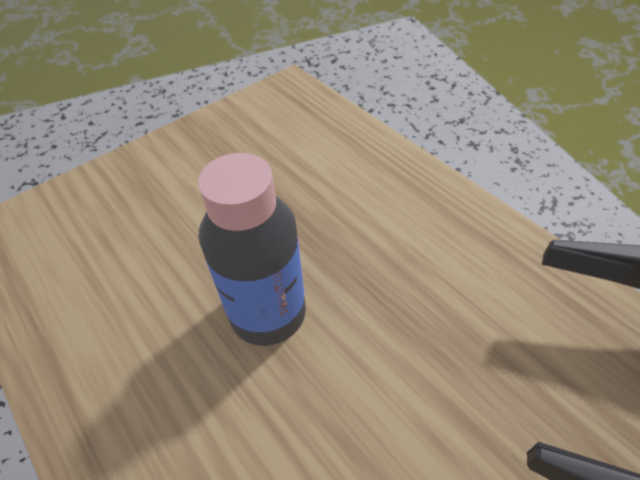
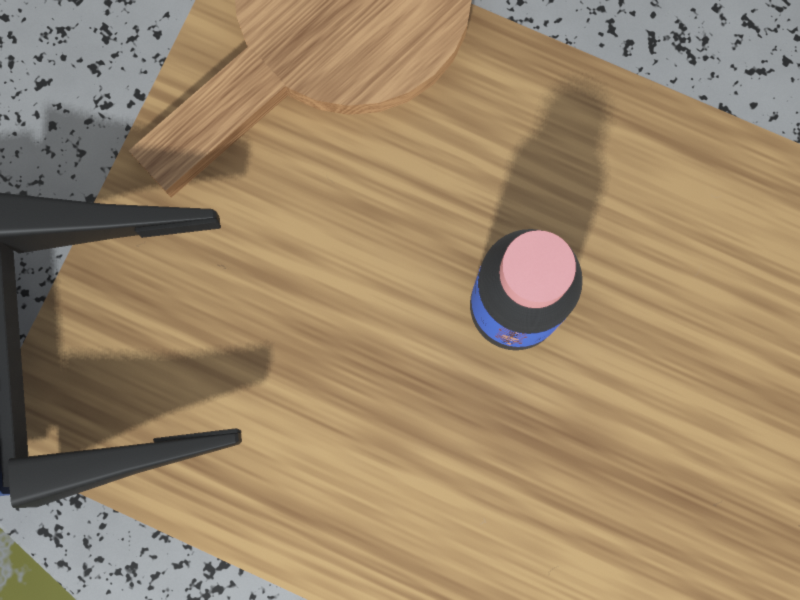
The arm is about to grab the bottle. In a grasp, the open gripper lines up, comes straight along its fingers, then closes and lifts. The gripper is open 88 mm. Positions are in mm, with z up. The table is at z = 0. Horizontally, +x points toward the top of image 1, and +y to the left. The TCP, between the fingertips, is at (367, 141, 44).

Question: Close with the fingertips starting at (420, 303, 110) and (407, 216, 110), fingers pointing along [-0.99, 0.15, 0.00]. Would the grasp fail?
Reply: Yes
